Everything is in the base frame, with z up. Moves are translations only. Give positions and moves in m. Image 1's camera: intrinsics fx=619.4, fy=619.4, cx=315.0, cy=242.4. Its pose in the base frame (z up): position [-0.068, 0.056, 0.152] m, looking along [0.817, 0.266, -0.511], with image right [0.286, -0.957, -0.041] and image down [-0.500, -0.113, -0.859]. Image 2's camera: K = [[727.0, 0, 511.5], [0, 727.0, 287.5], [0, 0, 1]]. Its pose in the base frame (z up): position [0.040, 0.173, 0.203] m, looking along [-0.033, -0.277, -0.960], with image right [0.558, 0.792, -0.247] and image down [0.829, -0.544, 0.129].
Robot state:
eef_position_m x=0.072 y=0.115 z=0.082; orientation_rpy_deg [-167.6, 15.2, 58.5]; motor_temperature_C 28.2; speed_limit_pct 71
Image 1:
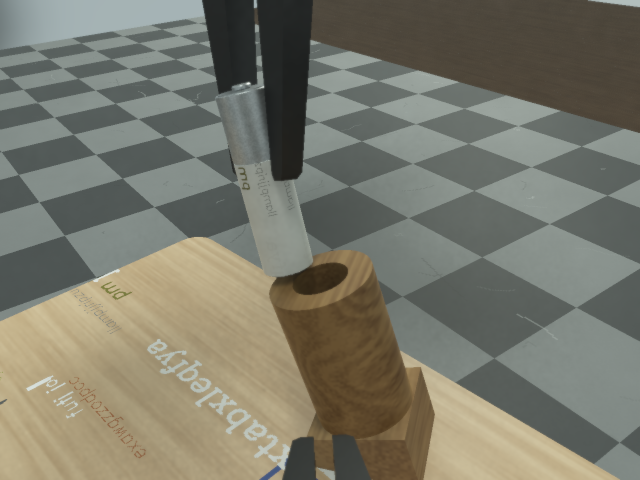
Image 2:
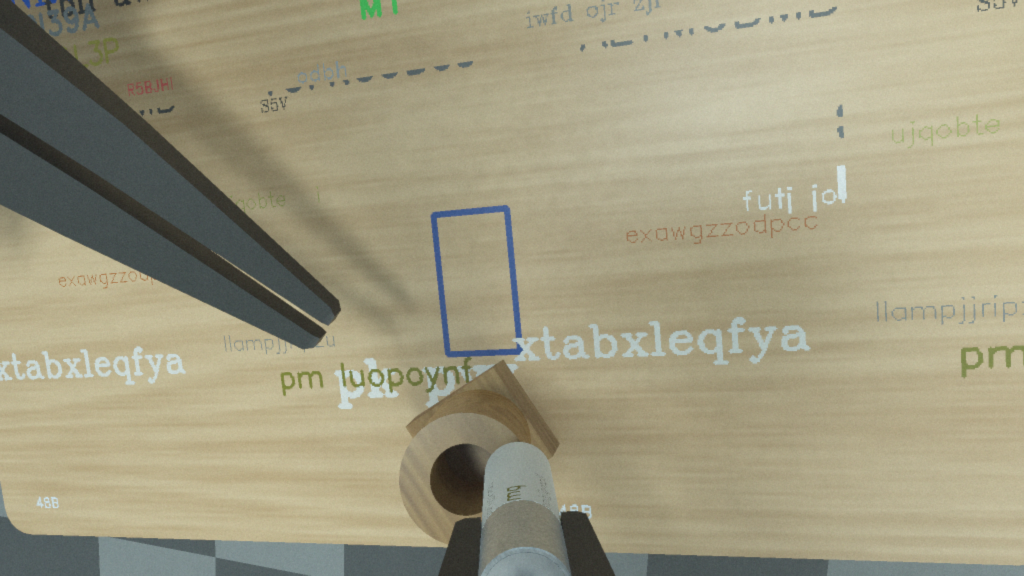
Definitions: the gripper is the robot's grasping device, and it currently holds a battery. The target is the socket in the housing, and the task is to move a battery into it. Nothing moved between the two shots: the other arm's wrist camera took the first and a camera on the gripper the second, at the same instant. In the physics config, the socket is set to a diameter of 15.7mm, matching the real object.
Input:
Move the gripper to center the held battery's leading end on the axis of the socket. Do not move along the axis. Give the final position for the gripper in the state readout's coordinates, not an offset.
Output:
x=0.067 y=0.105 z=0.085
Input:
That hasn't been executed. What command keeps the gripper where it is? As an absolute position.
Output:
x=0.072 y=0.115 z=0.082
